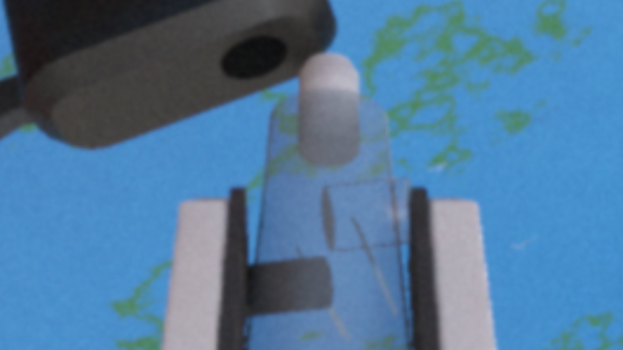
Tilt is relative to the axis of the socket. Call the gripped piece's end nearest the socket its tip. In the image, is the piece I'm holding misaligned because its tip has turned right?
Yes

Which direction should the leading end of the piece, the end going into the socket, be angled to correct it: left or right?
left

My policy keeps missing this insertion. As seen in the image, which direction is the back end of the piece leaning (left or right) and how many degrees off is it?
Left, 16 degrees

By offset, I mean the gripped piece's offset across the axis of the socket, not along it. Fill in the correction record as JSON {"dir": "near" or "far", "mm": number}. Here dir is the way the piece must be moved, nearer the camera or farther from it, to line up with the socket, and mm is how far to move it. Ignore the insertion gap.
{"dir": "near", "mm": 4}

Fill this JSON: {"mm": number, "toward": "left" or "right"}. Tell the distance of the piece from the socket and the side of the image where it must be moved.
{"mm": 6, "toward": "left"}
